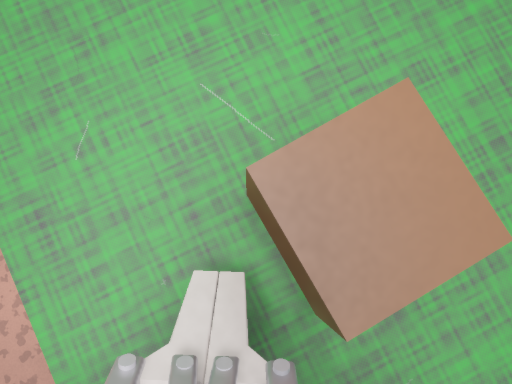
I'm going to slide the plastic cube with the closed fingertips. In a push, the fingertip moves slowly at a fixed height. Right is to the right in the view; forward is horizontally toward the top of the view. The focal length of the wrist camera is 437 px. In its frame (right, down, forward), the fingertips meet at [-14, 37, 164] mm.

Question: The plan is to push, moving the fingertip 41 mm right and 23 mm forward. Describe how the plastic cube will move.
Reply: It slides along with almost no turn.

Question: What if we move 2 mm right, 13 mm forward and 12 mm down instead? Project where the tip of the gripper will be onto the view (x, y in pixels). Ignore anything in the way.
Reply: [226, 255]
